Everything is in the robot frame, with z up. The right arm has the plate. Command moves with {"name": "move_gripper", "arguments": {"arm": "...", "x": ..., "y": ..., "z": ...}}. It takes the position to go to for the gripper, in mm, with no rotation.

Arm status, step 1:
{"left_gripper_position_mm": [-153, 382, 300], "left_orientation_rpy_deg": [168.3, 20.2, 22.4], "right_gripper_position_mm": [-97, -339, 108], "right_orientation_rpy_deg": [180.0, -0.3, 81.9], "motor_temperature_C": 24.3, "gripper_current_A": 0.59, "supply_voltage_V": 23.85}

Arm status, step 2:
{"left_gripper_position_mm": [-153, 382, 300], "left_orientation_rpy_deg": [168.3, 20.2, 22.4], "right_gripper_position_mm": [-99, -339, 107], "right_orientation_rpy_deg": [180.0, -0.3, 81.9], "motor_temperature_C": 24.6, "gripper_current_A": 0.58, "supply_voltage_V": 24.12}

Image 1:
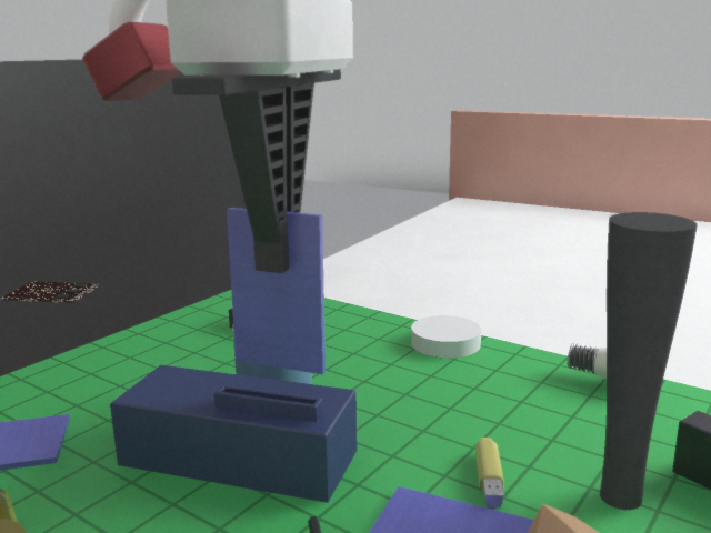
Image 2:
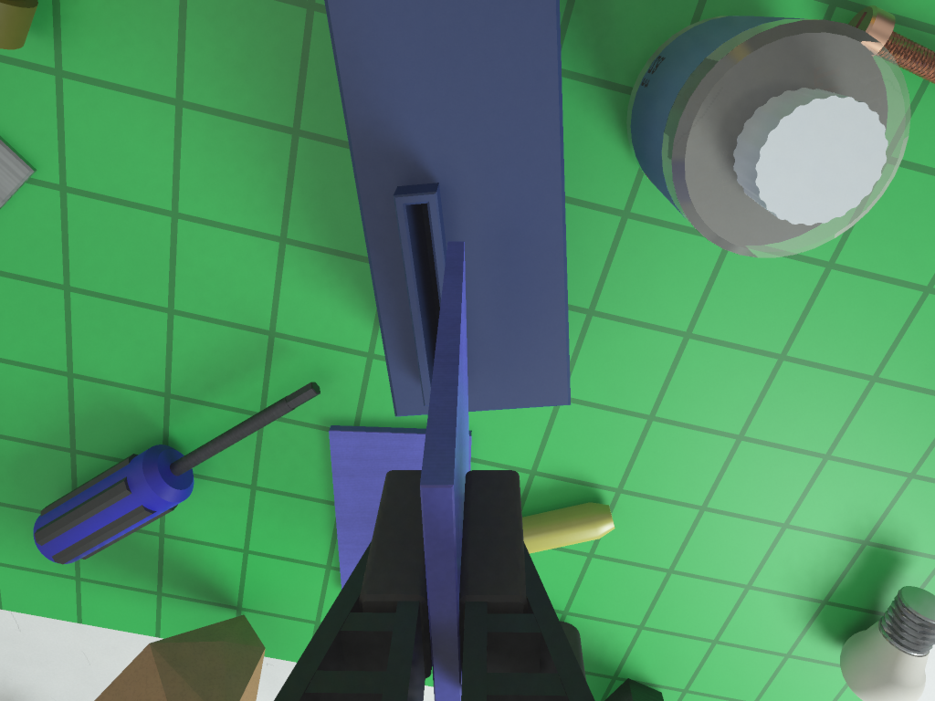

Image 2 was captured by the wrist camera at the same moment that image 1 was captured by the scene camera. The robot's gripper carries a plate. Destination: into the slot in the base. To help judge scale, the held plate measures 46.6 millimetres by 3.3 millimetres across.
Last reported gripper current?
0.58 A
